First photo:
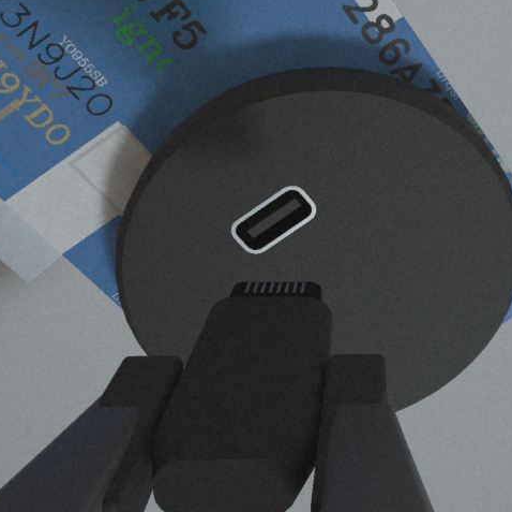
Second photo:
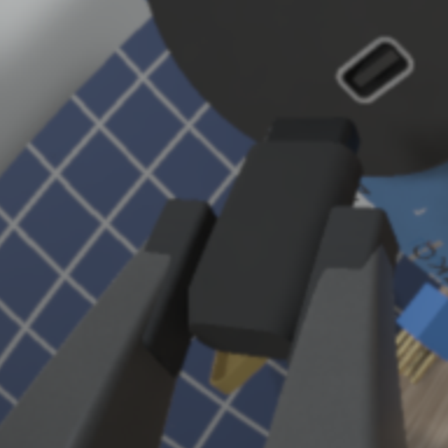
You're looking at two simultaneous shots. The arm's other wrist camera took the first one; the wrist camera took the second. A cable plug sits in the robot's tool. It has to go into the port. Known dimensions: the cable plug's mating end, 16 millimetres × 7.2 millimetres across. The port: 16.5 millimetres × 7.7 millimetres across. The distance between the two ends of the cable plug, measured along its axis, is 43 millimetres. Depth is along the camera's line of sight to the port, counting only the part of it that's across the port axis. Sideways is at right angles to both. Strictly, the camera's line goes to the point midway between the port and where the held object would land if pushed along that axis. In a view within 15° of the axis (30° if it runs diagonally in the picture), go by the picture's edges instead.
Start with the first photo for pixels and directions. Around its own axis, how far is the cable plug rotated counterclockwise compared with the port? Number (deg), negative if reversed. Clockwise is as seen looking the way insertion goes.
-36

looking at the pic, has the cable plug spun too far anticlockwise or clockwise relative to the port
clockwise

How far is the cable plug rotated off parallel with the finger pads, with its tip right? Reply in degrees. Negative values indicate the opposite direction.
0

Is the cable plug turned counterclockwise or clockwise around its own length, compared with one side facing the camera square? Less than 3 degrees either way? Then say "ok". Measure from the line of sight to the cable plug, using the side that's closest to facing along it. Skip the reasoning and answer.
counterclockwise

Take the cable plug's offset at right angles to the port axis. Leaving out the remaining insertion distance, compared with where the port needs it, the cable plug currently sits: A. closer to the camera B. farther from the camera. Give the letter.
B

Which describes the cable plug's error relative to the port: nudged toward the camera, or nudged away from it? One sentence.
It's nudged away from the camera.

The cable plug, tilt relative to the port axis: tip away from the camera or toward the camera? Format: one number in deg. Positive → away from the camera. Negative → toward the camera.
6

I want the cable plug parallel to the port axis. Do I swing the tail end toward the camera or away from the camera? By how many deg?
6 degrees away

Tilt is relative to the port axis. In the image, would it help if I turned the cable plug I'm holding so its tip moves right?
No
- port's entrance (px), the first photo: (273, 220)
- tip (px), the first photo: (277, 299)
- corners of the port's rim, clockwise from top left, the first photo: (231, 229), (294, 185), (316, 211), (254, 253)
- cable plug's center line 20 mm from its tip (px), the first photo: (258, 368)
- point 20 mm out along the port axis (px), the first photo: (268, 274)
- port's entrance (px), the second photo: (374, 71)
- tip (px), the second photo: (316, 131)
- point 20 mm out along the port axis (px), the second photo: (337, 129)
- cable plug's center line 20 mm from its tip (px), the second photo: (284, 218)
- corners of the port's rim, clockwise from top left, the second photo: (337, 76), (386, 37), (413, 65), (362, 102)
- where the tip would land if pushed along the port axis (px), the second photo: (364, 60)
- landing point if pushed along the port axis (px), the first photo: (282, 230)

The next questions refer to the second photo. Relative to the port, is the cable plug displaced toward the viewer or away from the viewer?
Toward the viewer

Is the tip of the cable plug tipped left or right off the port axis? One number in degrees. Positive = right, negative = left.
-8

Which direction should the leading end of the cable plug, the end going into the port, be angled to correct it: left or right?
right

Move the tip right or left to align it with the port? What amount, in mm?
2.9 mm right
